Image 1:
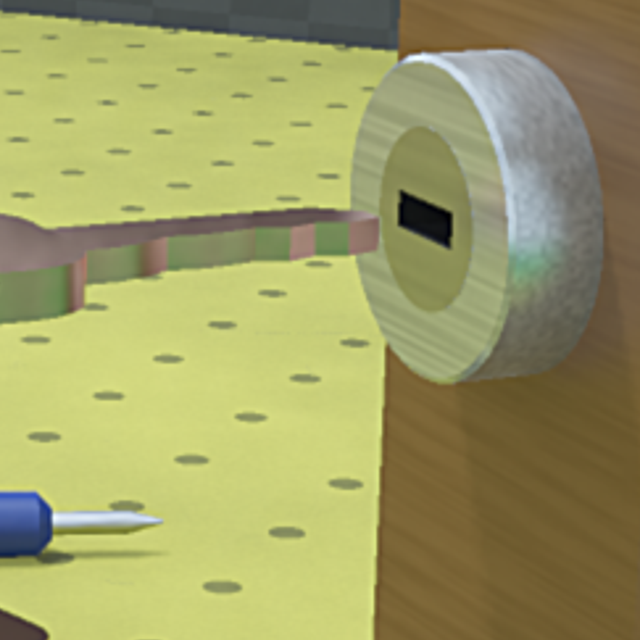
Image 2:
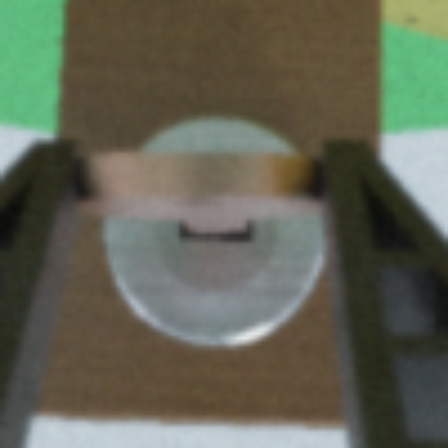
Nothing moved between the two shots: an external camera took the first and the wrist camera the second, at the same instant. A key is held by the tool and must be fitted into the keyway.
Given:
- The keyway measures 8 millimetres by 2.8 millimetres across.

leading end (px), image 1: (371, 230)
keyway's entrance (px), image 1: (425, 219)
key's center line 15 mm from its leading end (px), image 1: (183, 246)
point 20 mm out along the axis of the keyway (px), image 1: (177, 240)
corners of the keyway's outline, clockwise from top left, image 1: (399, 188), (454, 212), (452, 250), (397, 226)
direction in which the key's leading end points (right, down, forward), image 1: [0.91, -0.06, 0.42]
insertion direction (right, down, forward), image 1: [0.91, -0.06, 0.42]
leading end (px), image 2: (209, 220)
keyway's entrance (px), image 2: (215, 227)
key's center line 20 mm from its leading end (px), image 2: (204, 203)
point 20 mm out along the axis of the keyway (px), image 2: (212, 211)
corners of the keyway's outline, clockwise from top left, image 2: (179, 212), (252, 214), (252, 241), (178, 239)
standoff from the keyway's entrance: 0.5 cm
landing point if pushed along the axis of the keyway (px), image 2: (210, 223)
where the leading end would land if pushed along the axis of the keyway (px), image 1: (429, 225)

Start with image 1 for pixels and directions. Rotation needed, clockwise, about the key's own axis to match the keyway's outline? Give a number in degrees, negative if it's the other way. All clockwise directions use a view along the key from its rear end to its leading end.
2

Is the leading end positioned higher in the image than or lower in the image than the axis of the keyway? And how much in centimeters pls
0.0 cm

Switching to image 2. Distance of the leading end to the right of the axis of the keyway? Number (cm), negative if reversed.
-0.1

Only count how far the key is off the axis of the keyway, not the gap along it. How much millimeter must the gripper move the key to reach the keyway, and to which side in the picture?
1 mm to the right
